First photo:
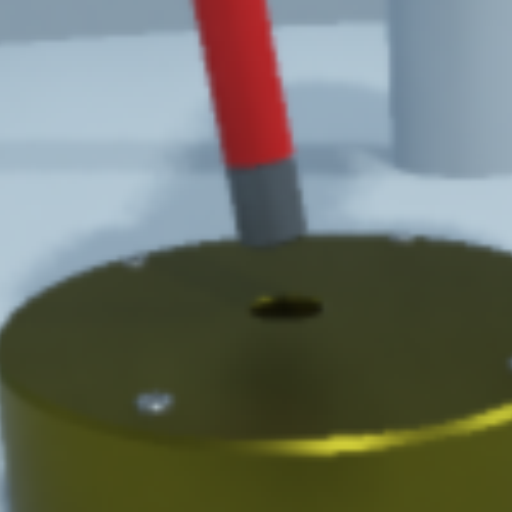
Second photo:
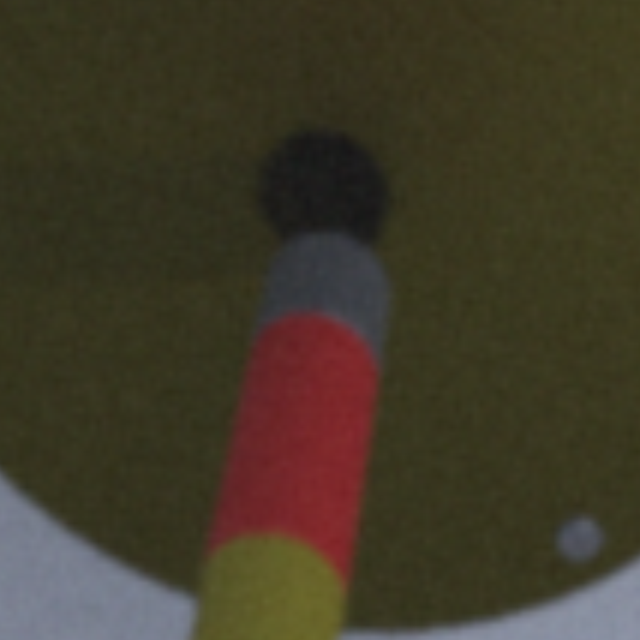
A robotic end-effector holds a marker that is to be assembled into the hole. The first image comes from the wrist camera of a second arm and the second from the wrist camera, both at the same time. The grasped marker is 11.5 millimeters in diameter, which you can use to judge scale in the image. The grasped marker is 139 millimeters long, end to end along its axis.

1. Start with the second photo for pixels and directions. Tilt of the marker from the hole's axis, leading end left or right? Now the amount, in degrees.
2 degrees right

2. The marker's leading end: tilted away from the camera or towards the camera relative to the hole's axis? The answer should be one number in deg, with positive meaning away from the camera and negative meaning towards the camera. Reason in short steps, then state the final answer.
If it were straight, the marker would be seen about 25° from end-on
It's seen about 32° from end-on
Its back end leans 32 - 25 = 7° away from the camera, so its leading end points towards the camera
So: -7

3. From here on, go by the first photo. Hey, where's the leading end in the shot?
[273, 239]

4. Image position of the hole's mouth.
[286, 307]

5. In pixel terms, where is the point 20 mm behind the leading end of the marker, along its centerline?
[252, 120]

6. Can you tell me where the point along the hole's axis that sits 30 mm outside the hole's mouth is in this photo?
[278, 131]

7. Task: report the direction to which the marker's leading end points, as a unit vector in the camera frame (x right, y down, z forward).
[0.20, 0.95, 0.26]

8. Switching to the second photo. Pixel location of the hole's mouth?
[323, 201]

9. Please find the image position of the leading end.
[329, 285]

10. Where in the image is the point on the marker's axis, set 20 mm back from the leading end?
[306, 413]

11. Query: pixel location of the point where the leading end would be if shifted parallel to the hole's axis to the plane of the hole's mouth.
[336, 227]

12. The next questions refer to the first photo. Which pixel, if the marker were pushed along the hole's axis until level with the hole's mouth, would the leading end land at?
[277, 312]

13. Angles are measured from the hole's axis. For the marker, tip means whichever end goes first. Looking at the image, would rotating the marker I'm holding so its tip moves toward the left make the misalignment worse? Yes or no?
No

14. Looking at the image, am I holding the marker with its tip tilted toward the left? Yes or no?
No
